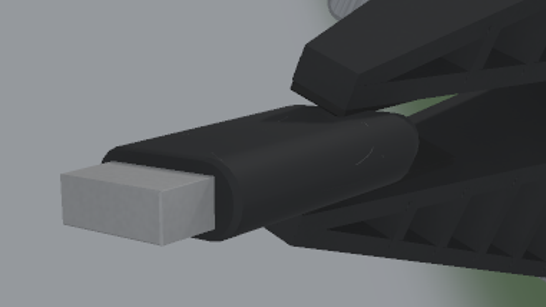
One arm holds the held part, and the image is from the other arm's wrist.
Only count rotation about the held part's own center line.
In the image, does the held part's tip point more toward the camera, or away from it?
Toward
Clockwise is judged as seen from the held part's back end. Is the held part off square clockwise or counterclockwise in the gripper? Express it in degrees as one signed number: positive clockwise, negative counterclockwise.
23
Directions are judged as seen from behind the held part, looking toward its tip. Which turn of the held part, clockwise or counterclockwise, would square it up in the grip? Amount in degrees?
Counterclockwise, 23 degrees
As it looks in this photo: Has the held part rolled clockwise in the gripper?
No
